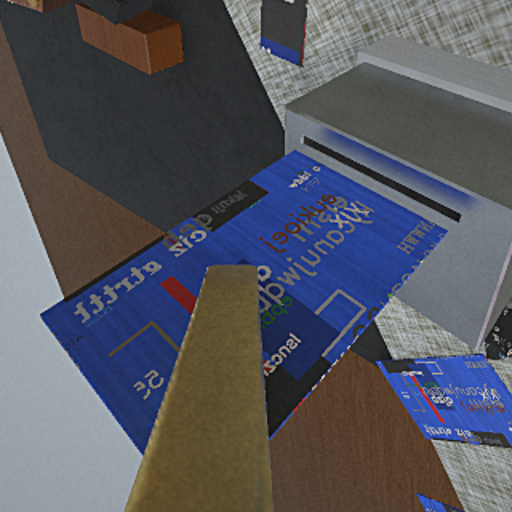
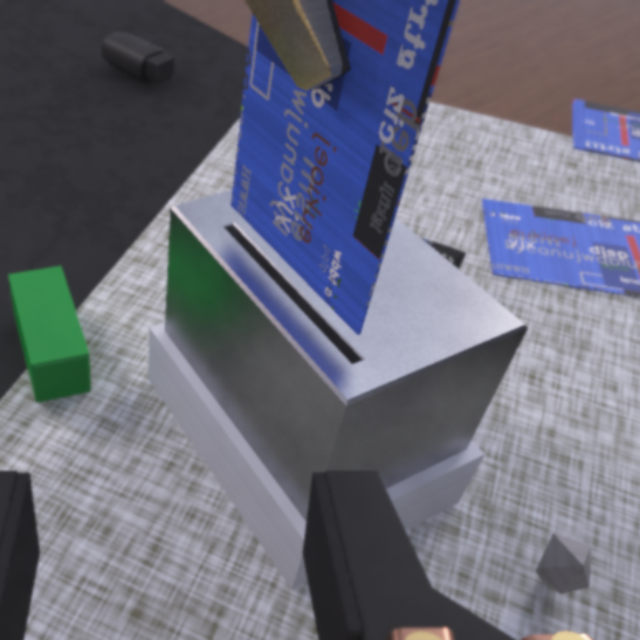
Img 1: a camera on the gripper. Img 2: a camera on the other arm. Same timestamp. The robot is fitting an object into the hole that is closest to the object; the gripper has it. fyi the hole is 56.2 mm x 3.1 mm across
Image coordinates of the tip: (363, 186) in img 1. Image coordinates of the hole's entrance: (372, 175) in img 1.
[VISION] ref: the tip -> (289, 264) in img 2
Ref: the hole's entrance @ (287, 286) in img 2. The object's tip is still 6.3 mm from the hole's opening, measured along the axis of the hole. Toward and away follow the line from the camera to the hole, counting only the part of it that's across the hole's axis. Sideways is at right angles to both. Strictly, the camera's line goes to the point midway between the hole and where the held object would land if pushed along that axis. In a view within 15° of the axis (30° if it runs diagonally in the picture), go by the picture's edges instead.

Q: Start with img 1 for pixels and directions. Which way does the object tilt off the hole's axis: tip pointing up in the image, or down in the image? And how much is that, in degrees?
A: 0°
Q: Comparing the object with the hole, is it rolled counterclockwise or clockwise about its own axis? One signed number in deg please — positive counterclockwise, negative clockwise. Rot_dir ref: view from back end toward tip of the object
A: 0
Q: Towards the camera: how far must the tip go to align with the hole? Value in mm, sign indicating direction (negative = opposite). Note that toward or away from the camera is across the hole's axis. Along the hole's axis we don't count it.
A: -0.3
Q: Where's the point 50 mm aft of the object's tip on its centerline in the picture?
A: (242, 286)
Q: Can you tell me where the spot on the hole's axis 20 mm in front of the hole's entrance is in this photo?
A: (333, 207)
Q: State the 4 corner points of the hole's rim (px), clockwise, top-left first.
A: (302, 136), (460, 214), (458, 223), (302, 143)
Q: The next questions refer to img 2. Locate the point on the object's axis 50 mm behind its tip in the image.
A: (326, 70)
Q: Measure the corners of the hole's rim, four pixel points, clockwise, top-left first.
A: (223, 226), (233, 223), (363, 358), (352, 363)
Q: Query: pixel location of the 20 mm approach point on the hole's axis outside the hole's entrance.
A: (300, 221)
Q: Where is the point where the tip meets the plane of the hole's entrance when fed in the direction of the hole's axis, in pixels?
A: (286, 284)
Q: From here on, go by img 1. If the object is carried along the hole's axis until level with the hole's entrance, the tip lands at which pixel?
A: (374, 176)
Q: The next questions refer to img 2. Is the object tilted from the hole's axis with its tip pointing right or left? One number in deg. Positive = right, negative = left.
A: 0
